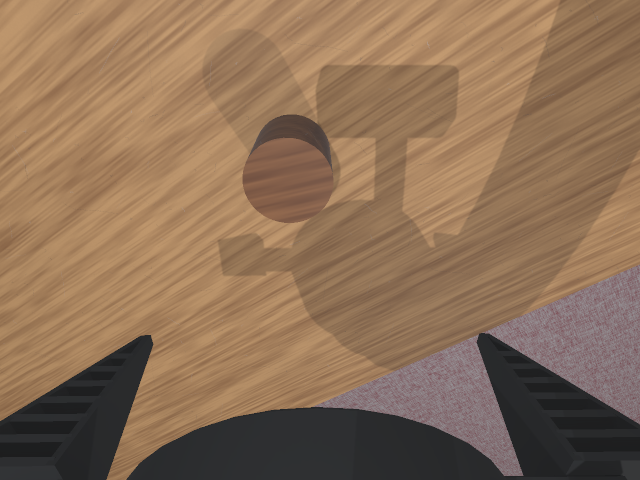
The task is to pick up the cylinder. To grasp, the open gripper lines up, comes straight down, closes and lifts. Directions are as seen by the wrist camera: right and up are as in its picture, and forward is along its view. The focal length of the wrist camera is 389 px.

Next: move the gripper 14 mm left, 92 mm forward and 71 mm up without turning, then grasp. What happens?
It's held firmly, and lifts cleanly.

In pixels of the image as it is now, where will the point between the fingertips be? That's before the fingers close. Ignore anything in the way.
(292, 171)

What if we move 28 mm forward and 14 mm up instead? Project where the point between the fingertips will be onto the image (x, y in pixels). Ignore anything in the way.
(316, 287)

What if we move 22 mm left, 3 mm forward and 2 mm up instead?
(250, 330)

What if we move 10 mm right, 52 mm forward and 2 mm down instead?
(338, 314)

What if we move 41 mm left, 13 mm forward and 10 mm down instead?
(203, 356)

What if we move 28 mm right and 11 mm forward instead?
(395, 330)

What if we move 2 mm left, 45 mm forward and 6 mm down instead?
(313, 326)

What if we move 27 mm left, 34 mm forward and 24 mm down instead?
(251, 375)
